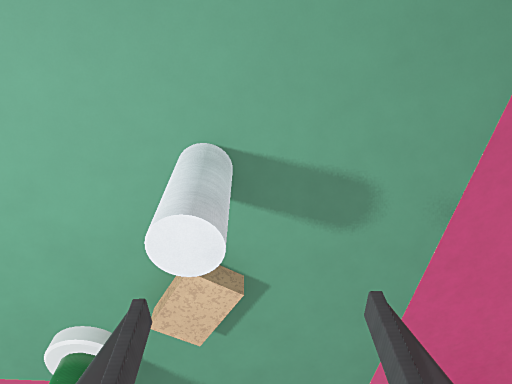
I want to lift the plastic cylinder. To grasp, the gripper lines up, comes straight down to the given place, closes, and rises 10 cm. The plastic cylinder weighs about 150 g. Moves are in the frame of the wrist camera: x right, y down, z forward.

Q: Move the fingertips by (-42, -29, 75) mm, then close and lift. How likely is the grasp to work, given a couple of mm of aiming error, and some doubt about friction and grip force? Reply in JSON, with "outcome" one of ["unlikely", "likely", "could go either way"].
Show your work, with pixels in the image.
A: Open fingertips: (121, 221) and (260, 216)
Their height above the table: 75 mm
Way in: clear.
The fingers overlap it by 25 mm from their tips.
Width at the pads: 45 mm
Once gripped, the pads press on it head-on.
Weight: about 150 g
Center of mass: (197, 200), 2 mm horizontally from the middle of where it's gripped
The pads can hold that.
Answer: {"outcome": "likely"}
